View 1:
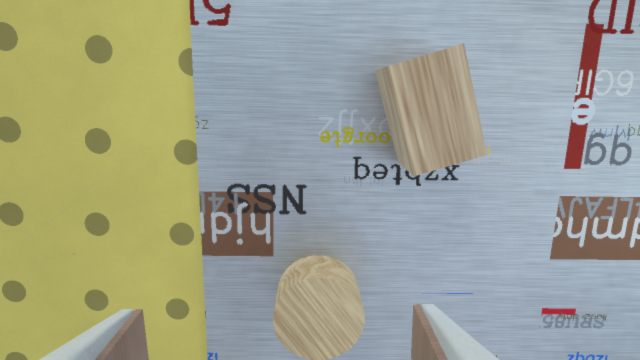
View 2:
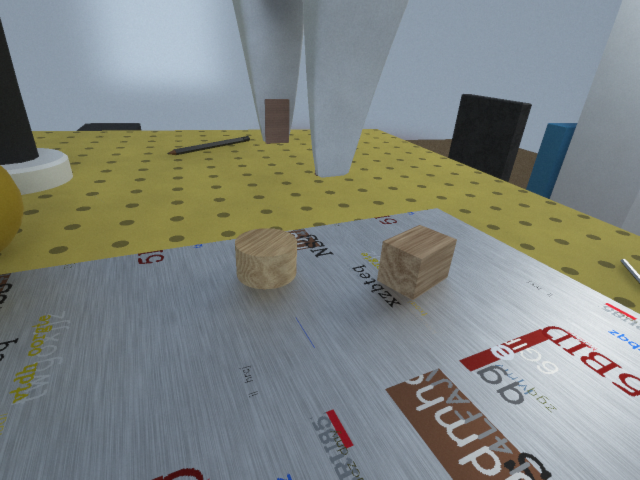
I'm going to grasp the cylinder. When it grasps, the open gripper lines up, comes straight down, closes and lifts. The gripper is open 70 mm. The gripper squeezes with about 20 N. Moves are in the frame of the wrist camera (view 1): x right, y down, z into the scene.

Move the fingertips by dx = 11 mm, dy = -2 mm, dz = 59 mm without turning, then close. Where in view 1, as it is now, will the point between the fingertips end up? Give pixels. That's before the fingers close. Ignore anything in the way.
[319, 274]

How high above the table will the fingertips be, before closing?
9 mm

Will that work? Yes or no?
Yes

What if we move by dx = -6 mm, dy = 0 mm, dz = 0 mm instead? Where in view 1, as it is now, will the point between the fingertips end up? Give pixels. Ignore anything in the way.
[257, 334]

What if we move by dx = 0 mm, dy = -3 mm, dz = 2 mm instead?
[280, 320]

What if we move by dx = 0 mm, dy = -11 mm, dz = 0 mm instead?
[279, 290]

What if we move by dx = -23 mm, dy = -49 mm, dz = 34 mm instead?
[222, 156]

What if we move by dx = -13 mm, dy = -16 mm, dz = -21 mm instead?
[208, 295]
